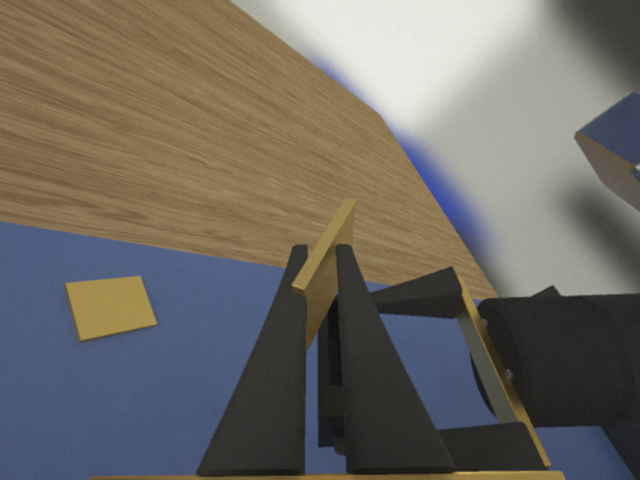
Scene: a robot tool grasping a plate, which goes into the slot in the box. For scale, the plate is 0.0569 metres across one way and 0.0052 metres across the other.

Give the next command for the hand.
Swing the plate's rear end 8° away from the camera, pivoting on its leading end. Roll it 24° counterclockwise, as seen from its rear end. Move the plate 5.1 mm right and 0.7 mm away from the camera. Then push it straight in.
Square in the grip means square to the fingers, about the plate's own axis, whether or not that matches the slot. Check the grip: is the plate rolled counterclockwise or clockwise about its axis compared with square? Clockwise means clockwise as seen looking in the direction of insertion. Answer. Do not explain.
Clockwise
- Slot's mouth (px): (334, 337)
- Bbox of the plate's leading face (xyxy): [297, 262, 350, 351]
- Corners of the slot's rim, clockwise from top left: (327, 299), (337, 299), (342, 384), (330, 384)
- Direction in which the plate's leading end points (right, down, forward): [0.00, 0.70, 0.72]
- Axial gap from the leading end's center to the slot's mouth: 29.1 mm
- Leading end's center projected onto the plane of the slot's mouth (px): (325, 337)
